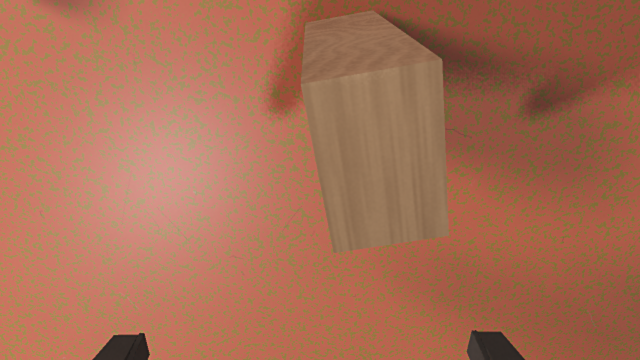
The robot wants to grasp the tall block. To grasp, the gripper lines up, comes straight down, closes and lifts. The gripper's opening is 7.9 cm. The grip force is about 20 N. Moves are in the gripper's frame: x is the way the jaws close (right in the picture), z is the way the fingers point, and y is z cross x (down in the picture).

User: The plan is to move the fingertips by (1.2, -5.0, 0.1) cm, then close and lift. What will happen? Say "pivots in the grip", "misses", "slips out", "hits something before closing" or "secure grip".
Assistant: secure grip
